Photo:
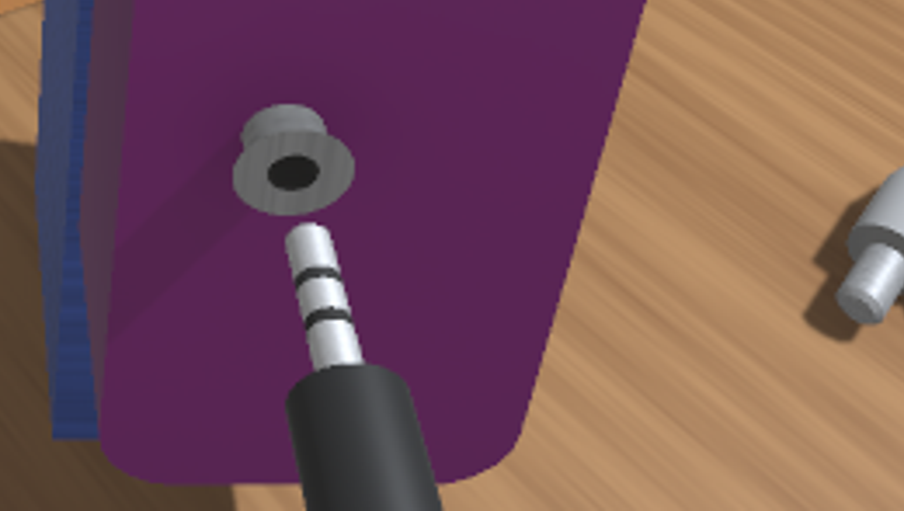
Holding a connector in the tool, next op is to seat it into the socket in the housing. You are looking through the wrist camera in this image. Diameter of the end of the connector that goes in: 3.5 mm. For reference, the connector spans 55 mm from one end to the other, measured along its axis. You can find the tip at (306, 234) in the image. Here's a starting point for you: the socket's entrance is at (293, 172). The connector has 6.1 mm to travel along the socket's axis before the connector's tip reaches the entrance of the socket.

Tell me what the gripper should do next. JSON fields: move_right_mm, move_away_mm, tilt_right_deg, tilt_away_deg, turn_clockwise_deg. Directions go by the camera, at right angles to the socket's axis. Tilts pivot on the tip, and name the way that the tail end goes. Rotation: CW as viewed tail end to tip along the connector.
{"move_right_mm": 0.2, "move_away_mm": 0.3, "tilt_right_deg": 0, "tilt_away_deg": 0, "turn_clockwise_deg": 0}
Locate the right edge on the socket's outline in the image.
(319, 168)
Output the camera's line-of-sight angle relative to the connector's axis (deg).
52°
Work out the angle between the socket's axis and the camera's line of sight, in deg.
50°
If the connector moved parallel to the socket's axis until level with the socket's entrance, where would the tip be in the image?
(290, 171)
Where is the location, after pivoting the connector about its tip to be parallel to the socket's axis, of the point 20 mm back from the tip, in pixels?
(369, 488)
